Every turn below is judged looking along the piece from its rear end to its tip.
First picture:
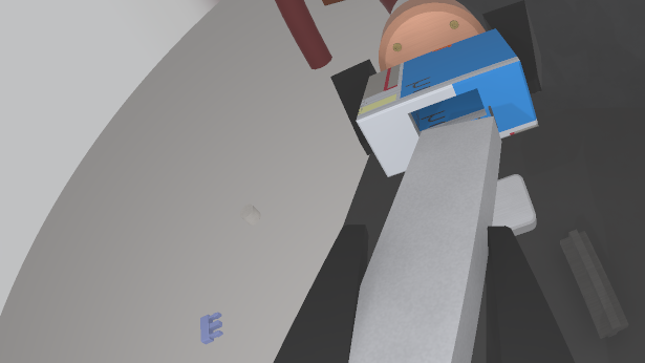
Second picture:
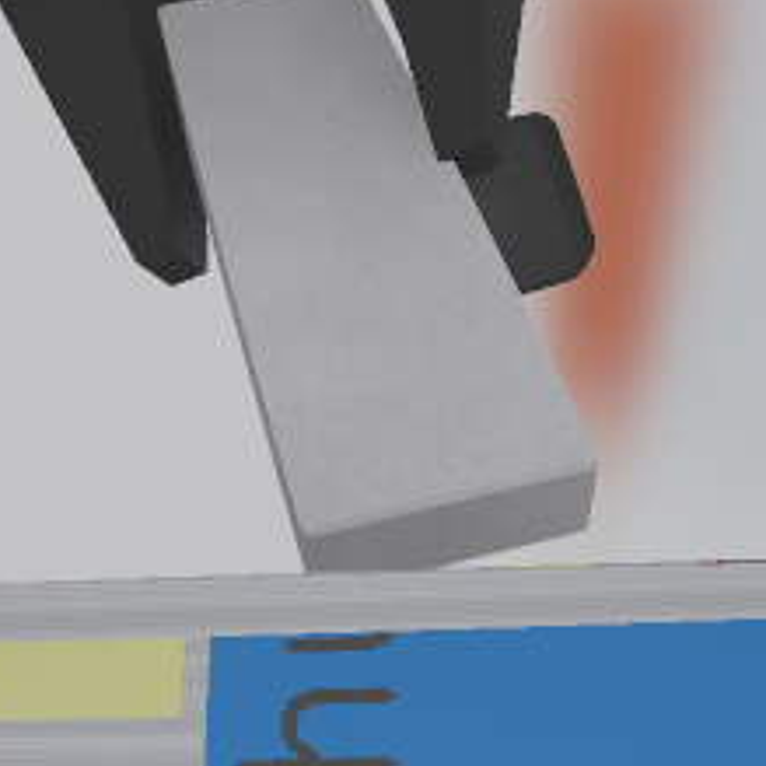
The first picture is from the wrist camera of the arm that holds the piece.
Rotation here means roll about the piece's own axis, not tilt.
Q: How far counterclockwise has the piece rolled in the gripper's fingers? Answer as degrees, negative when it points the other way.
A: 21.8
